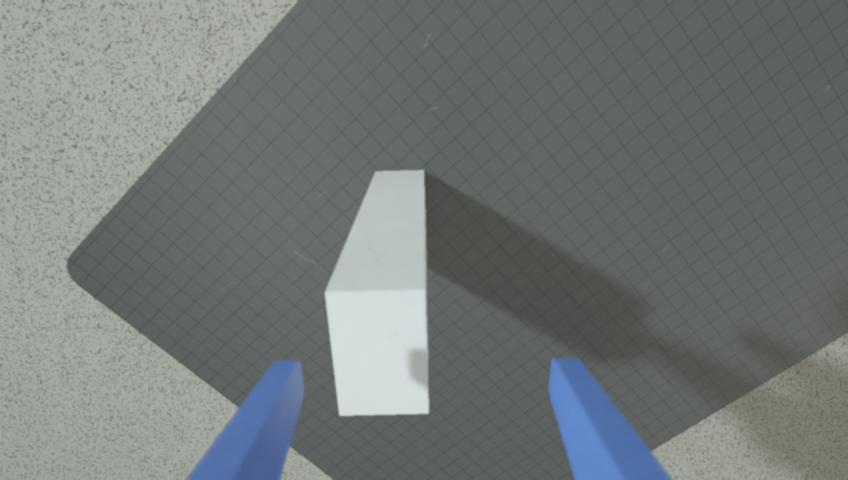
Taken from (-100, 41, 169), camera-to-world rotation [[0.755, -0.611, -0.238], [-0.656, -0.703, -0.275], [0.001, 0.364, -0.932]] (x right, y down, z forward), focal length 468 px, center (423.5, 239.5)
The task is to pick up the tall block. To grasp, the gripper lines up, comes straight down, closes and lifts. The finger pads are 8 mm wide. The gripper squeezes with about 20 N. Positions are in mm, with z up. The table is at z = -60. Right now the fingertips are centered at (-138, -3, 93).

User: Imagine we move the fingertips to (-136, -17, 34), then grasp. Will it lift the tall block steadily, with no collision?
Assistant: No

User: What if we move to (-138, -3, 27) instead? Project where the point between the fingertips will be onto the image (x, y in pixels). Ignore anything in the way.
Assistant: (425, 248)

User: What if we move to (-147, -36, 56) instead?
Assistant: (475, 381)

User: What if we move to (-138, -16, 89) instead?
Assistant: (463, 399)

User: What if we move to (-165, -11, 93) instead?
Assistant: (353, 465)

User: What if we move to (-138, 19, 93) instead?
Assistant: (345, 297)
